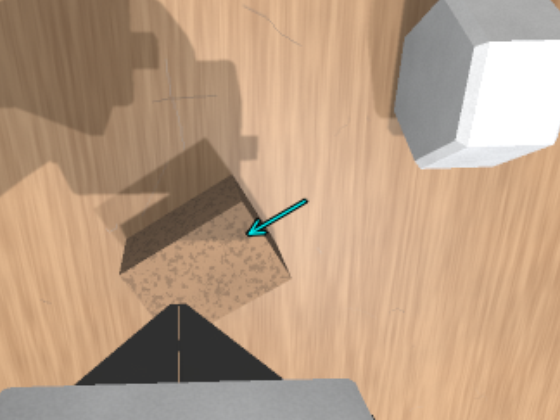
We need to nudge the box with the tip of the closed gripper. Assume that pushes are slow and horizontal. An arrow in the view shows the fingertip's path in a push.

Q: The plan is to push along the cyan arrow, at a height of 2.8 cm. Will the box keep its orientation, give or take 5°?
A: Yes.
